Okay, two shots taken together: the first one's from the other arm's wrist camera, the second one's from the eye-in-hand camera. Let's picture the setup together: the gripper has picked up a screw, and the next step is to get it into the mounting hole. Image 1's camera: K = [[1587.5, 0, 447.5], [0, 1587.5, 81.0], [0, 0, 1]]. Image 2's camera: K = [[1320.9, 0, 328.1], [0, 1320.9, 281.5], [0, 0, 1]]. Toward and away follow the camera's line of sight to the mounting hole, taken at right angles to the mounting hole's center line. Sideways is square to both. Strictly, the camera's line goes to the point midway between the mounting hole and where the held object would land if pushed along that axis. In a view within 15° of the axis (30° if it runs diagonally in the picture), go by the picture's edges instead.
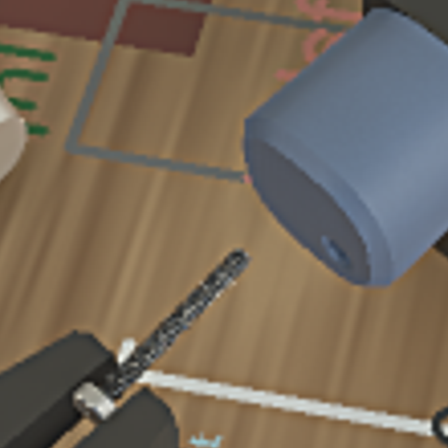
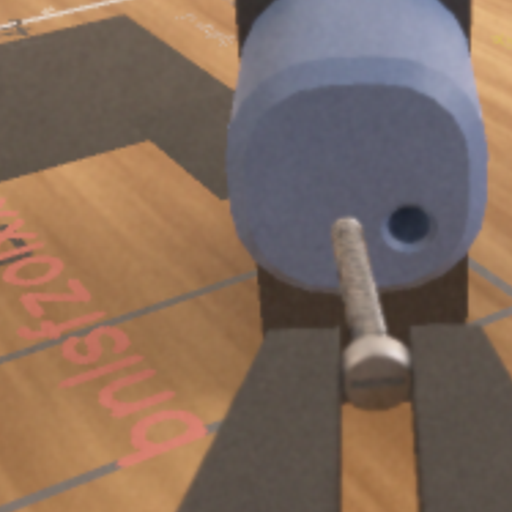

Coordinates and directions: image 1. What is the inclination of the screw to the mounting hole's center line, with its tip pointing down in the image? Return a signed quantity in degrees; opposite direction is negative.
-3
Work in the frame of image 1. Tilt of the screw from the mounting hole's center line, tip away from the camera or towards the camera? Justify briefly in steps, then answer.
If it were straight, the screw would be seen about 76° from end-on
It's seen about 70° from end-on
Its rear end leans 76 - 70 = 6° towards the camera, so its tip points away from the camera
Final answer: away
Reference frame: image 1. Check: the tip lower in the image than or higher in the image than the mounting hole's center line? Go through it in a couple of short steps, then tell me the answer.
Tip at (243, 255), mounting hole at (337, 254)
Gap along the axis ≈ 9.8 mm
Pushed straight in, it lands at (299, 204)
Its miss has a component of 61.8 px up in the image
Scale that way ≈ 7.87 px/mm
Offset = 61.8 / 7.87 = 7.9 mm
Final answer: higher
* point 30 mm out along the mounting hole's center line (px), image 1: (161, 418)
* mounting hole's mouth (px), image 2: (409, 228)
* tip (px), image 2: (346, 231)
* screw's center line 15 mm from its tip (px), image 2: (362, 308)
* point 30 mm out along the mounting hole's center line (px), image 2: (423, 406)
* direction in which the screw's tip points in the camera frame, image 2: [-0.08, -0.46, 0.88]
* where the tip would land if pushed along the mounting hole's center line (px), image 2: (346, 182)
